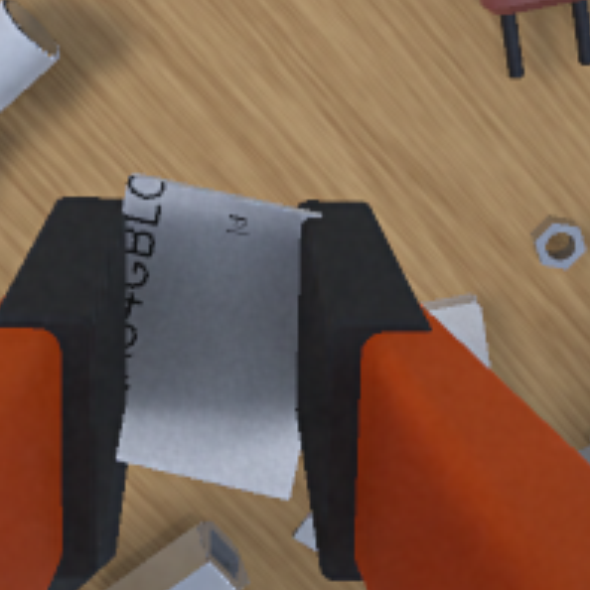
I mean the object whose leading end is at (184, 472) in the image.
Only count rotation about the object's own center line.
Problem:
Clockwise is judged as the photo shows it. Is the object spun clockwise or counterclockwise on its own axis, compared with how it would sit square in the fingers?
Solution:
Clockwise
